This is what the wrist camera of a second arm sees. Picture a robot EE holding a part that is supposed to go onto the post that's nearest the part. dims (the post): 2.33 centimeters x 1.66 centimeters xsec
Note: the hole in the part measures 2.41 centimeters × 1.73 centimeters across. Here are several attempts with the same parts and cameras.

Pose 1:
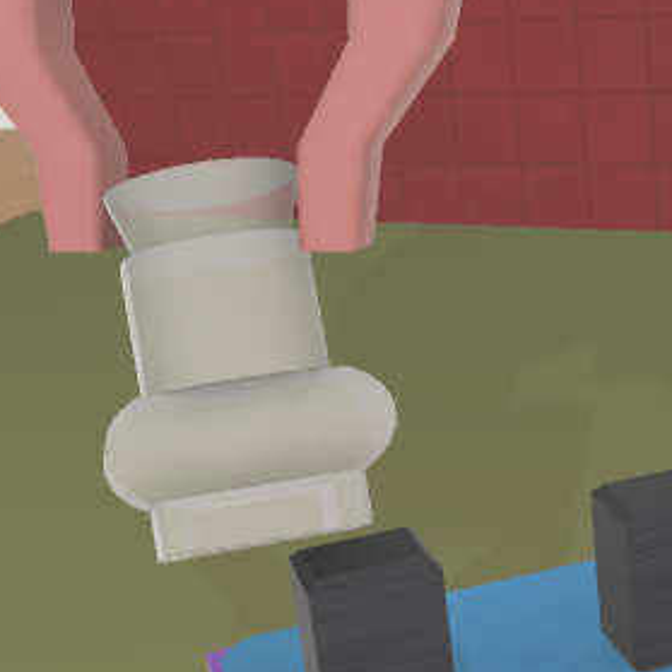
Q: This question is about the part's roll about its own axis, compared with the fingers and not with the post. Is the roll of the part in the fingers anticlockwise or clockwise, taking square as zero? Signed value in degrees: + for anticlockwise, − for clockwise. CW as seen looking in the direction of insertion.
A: 21

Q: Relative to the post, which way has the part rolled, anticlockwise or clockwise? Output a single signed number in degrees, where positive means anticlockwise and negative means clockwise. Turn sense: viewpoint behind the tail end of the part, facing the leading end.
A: -1

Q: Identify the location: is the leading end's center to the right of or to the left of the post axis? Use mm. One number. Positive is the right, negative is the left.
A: -16

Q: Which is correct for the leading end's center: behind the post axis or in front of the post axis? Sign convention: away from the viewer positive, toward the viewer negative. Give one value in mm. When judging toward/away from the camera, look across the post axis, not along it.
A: -5
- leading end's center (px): [262, 543]
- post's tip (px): [362, 552]
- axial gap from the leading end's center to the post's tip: 7 mm

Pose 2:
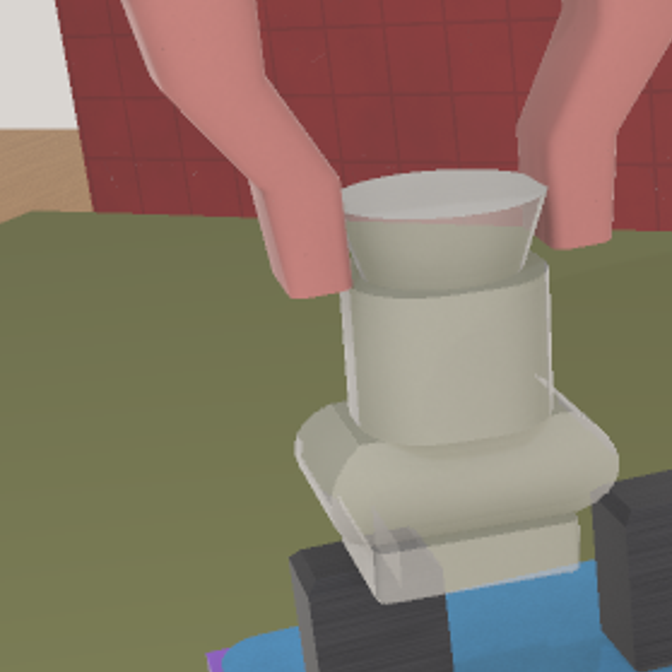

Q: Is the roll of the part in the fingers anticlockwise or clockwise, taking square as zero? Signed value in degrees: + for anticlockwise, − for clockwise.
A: 0

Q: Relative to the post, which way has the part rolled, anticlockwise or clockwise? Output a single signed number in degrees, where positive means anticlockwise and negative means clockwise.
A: 0

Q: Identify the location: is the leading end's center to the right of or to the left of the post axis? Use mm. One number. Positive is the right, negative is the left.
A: 16

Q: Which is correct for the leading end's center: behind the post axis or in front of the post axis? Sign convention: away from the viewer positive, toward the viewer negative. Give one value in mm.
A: -7
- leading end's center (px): [457, 554]
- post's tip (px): [362, 552]
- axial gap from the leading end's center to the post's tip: 1 mm

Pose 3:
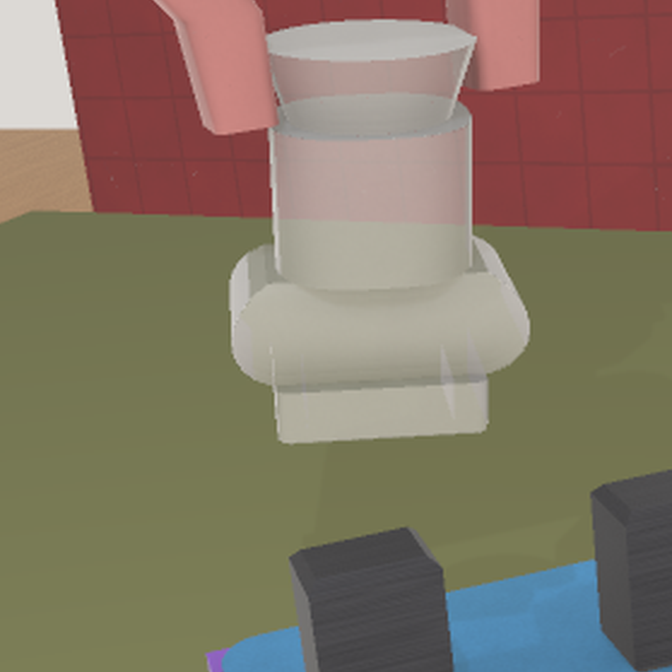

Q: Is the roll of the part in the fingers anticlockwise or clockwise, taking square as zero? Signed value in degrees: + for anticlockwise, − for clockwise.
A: -10

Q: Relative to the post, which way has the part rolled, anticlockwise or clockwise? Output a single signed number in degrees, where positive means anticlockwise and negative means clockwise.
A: -9

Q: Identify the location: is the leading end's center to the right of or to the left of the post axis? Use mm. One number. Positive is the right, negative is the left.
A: 6

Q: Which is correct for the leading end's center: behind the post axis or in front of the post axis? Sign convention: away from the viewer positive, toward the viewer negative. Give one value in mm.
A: 5
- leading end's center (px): [376, 405]
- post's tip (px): [362, 552]
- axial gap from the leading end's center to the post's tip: 25 mm

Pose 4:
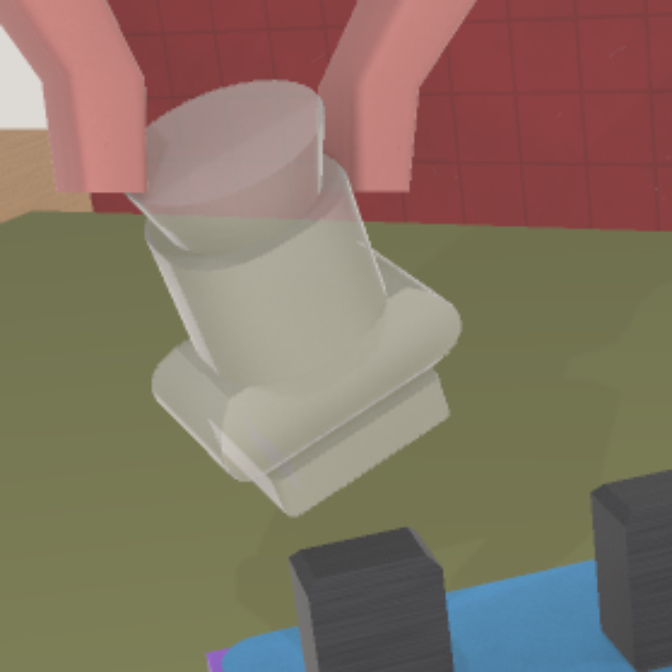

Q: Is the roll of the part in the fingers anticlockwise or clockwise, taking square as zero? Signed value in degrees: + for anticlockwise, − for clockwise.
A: 6

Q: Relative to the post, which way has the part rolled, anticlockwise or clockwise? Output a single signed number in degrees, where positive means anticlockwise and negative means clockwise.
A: 15

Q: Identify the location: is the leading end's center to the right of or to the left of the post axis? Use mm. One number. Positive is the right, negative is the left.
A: -2

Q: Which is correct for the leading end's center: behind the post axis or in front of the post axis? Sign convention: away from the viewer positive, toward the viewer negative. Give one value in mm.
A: 15
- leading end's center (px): [334, 431]
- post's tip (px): [362, 552]
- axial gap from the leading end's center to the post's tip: 17 mm

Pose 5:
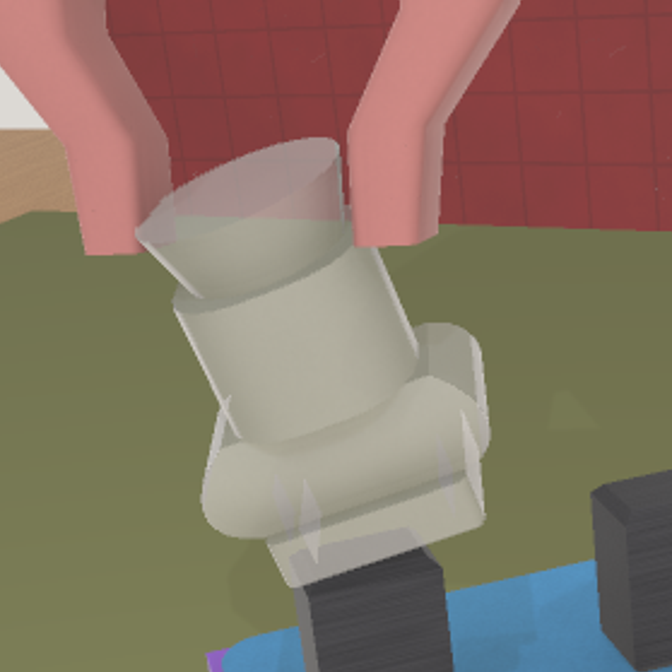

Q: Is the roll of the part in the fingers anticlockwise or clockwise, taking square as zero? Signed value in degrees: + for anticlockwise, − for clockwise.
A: 13

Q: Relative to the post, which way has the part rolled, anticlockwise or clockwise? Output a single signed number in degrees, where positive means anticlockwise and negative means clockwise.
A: -17

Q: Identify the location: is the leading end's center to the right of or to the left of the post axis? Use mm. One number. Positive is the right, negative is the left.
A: 5

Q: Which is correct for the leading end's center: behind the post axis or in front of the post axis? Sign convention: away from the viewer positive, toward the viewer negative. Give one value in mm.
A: -5
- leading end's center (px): [386, 516]
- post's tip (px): [362, 552]
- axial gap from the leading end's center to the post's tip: 9 mm

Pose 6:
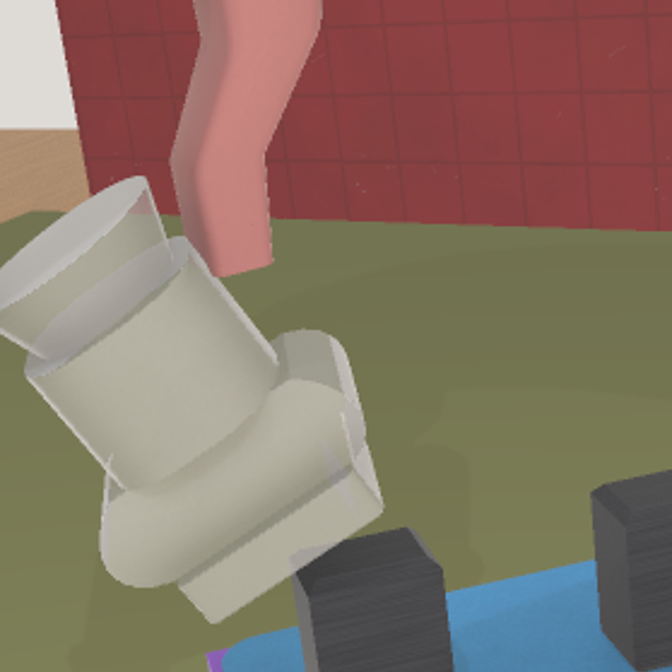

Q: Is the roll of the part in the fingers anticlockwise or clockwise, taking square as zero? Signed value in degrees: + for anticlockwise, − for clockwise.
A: -18

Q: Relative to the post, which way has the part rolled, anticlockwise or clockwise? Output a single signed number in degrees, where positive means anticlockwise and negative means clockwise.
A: -9

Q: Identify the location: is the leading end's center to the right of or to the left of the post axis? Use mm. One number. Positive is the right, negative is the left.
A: -11

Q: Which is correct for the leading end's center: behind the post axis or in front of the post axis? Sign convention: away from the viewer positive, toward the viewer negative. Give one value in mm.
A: -6
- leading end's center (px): [292, 532]
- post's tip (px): [362, 552]
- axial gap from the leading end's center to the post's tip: 9 mm

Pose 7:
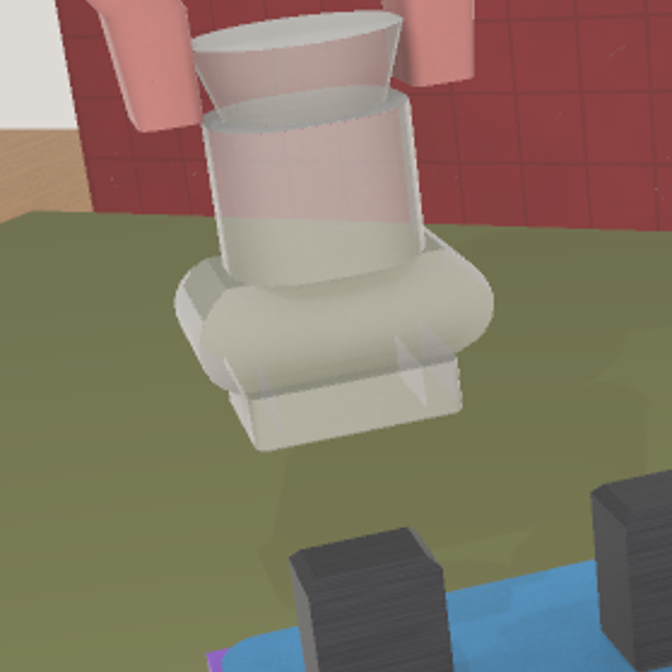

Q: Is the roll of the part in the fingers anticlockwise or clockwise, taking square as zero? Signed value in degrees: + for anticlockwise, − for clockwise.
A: 0

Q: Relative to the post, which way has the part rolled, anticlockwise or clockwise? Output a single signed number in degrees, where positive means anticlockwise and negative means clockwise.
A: 0

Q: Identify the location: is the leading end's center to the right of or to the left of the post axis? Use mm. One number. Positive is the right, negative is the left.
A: 0

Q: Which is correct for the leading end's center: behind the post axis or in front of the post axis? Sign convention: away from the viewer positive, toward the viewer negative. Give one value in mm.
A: 0
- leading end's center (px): [343, 405]
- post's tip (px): [362, 552]
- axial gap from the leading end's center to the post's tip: 27 mm
